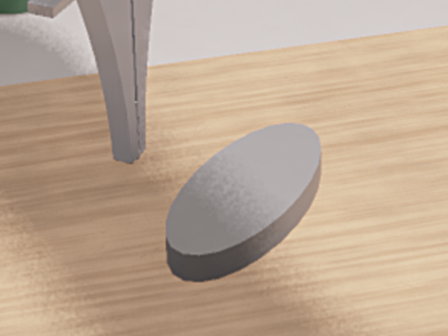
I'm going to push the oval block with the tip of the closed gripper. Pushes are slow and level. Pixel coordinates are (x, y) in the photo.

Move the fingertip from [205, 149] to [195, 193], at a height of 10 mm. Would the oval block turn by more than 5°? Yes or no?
Yes
